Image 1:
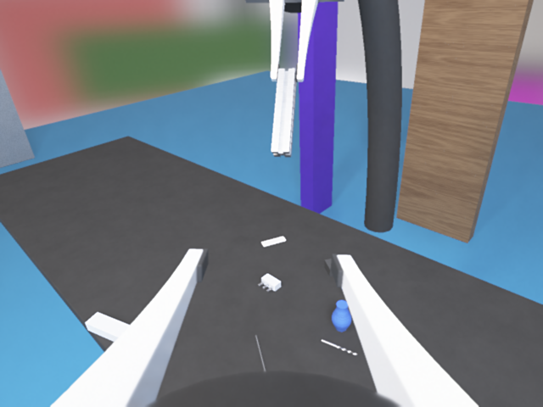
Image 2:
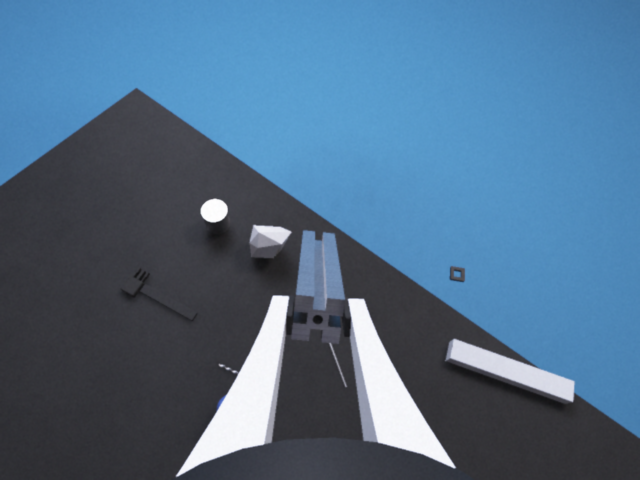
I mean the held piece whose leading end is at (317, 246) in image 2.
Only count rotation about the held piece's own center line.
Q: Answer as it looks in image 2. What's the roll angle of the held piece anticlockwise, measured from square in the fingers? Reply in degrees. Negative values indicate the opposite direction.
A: -4.0
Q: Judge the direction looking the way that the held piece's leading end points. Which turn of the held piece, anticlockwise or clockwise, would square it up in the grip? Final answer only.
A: anticlockwise
